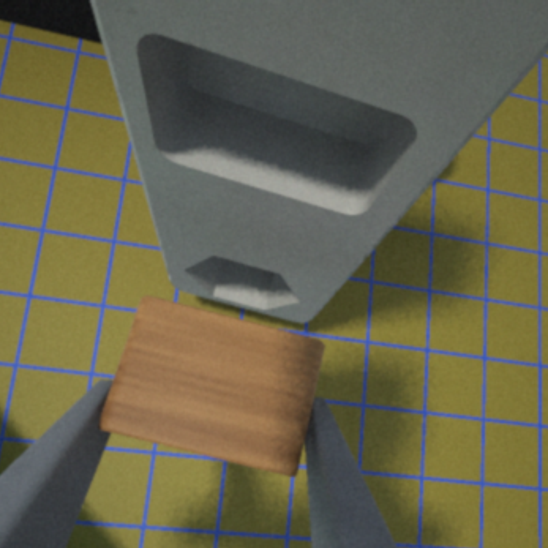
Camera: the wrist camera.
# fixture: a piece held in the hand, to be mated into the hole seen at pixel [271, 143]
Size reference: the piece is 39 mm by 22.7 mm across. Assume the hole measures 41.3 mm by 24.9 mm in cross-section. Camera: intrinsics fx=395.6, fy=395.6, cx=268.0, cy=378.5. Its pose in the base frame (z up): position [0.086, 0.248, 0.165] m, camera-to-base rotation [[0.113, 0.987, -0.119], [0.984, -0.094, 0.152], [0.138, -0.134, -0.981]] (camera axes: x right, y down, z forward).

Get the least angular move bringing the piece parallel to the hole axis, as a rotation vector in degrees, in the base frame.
[1, 3, 1]
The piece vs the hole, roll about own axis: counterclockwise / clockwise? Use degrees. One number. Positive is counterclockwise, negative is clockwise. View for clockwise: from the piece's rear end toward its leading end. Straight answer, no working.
4
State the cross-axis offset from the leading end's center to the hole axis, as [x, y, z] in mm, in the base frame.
[-0.5, -1.4, 29.4]
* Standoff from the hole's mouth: 2.54 cm
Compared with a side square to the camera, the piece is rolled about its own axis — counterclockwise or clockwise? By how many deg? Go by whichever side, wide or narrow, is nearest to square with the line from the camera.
Counterclockwise, 5°
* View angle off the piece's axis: 72°
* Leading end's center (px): (234, 334)
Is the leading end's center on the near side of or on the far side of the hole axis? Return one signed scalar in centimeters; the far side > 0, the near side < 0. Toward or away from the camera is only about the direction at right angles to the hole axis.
2.93
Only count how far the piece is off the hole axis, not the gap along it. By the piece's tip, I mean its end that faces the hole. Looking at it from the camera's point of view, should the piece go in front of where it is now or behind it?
front
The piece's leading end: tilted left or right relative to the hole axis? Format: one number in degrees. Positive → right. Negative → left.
1
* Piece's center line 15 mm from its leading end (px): (217, 397)
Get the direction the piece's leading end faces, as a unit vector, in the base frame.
[-0.93, 0.35, -0.06]
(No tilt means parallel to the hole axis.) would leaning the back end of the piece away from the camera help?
yes
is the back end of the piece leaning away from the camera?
no
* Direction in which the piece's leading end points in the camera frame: [0.23, -0.95, 0.22]
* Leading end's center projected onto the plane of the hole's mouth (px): (259, 233)
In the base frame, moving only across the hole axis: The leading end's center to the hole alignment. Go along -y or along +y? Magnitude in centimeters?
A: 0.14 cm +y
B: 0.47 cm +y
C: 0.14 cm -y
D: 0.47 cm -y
C
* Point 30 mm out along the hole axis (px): (228, 313)
